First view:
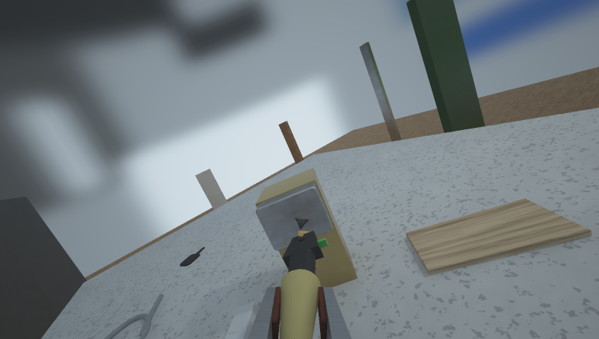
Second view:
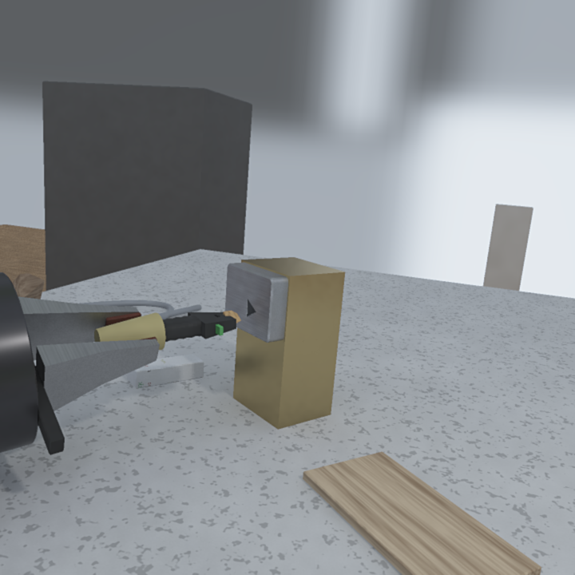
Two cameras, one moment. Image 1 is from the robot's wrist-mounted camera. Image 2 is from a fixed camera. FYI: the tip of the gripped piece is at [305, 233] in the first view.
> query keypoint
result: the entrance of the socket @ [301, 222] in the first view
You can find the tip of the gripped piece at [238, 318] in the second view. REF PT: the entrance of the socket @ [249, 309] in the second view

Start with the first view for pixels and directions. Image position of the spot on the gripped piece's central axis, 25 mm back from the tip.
[303, 255]
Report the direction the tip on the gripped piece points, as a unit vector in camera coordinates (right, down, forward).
[0.07, -0.30, 0.95]
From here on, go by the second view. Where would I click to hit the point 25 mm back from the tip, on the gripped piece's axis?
[199, 325]
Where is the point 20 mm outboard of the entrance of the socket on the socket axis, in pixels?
[220, 312]
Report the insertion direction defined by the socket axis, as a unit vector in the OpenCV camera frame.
[0.79, -0.07, 0.60]
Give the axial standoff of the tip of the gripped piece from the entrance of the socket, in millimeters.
8.3
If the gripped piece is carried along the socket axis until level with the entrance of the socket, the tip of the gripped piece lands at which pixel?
[250, 317]
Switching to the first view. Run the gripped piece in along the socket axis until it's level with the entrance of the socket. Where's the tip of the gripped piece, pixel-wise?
[305, 227]
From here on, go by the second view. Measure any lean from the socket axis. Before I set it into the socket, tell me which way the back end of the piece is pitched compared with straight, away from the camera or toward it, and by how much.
Away from the camera by 5°
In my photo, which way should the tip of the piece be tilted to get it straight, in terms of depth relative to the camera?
Away from the camera
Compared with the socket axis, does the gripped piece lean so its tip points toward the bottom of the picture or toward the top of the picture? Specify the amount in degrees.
1 degree up
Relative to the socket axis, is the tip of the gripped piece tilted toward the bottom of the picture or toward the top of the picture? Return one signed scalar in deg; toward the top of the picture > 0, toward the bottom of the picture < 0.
+1
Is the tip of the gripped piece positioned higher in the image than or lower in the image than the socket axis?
Lower
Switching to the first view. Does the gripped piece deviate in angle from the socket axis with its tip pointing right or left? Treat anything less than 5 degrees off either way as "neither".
neither
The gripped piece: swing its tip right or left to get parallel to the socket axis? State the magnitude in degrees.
3 degrees left
